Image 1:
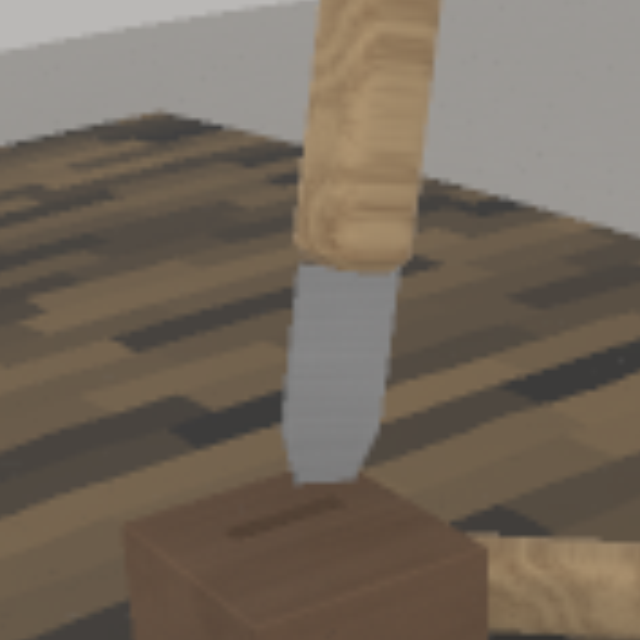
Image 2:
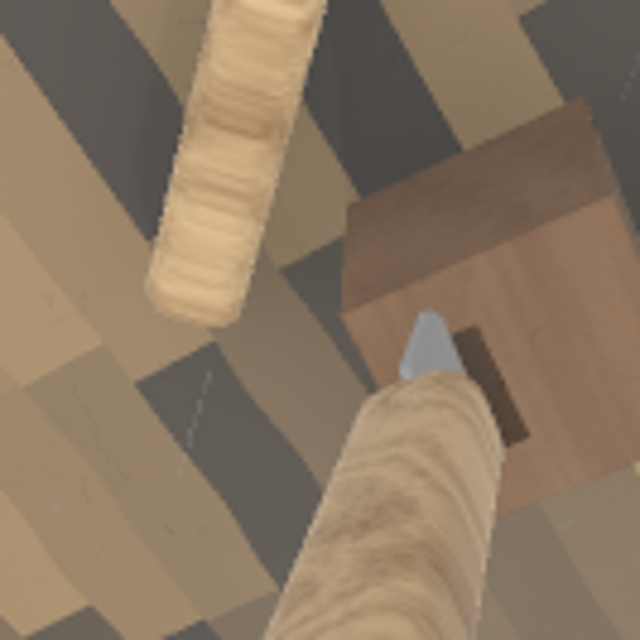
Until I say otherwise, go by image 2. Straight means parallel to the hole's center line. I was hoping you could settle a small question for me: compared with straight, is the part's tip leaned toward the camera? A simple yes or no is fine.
No

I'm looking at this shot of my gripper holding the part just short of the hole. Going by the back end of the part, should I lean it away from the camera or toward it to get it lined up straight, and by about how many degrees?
Away from the camera, 11°

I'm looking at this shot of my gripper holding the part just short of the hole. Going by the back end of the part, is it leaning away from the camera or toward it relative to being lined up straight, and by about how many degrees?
Toward the camera, 11°

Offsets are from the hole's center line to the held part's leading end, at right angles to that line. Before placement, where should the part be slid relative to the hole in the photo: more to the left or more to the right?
It should be slid more to the right.

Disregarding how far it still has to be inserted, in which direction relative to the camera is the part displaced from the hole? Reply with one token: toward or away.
toward

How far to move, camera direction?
6.9 mm away from the camera.

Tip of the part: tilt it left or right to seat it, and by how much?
Left by 5°

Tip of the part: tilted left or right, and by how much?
Right by 5°

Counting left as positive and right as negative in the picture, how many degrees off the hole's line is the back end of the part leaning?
5°
